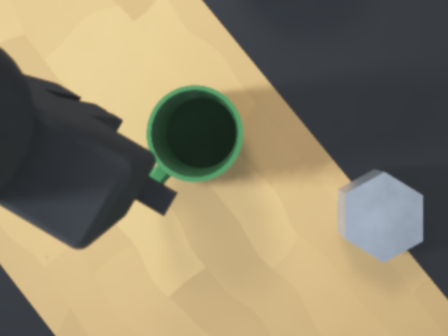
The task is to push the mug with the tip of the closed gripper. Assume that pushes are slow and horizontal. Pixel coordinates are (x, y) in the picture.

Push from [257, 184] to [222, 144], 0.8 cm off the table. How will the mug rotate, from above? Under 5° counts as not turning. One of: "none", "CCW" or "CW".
CCW
